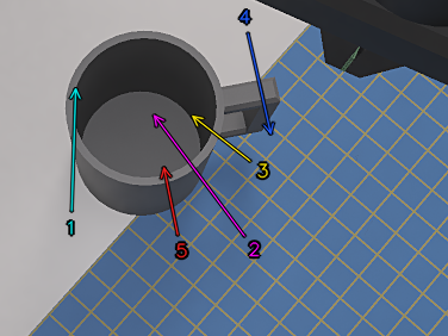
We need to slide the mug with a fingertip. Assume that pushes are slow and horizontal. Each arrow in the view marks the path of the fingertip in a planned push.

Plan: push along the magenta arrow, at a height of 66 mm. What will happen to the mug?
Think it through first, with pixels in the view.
The push goes from (244, 236) to (154, 115).
In the view, it goes mostly up.
The center of mass is at (154, 131). Projected to the push's height, it's at (156, 119).
The push's line passes through the center of mass.
Pushing up, through the center of mass, slides it with almost no turn.
Answer: It slides along with almost no turn.
